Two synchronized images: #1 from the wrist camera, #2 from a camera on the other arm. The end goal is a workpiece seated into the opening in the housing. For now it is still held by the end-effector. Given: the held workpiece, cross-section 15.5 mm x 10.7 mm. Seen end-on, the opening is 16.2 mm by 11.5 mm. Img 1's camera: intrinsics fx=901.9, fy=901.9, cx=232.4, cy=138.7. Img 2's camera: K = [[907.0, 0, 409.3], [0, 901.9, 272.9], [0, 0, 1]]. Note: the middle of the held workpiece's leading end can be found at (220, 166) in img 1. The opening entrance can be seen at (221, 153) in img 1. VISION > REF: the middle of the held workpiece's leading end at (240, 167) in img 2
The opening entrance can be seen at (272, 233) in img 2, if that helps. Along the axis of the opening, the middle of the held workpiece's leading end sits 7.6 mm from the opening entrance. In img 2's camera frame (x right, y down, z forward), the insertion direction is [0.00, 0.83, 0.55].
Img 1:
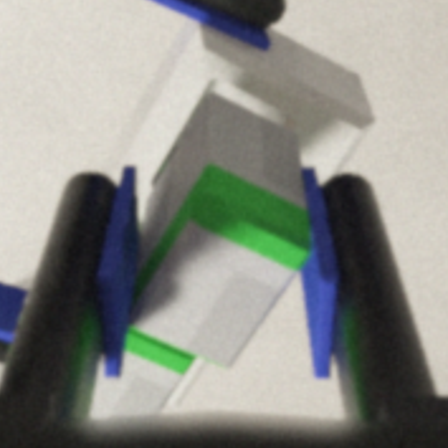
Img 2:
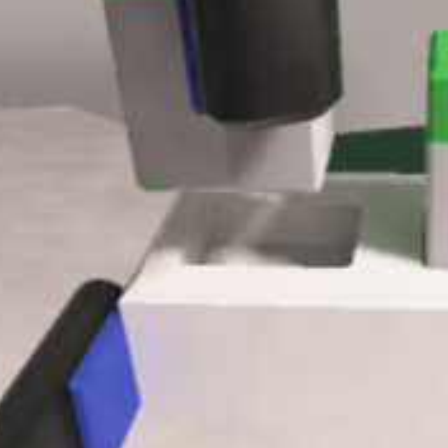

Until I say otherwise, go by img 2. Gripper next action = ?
Move the workpiece 2.2 mm right and 0.8 mm farther from the camera. Then push it straight in.
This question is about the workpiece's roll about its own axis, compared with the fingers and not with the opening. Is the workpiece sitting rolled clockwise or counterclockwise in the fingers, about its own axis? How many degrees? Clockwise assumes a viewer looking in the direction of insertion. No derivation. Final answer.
clockwise, 28°
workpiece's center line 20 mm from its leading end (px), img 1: (218, 271)
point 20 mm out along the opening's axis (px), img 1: (221, 246)
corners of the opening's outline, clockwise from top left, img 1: (212, 75), (299, 120), (230, 225), (147, 186)
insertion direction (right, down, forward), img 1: [-0.01, -0.44, 0.90]
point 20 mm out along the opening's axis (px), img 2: (250, 25)
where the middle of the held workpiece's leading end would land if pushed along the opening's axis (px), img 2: (249, 240)
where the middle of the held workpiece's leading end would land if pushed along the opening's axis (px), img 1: (220, 136)
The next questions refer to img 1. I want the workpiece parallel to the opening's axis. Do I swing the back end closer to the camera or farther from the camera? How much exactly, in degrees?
0°
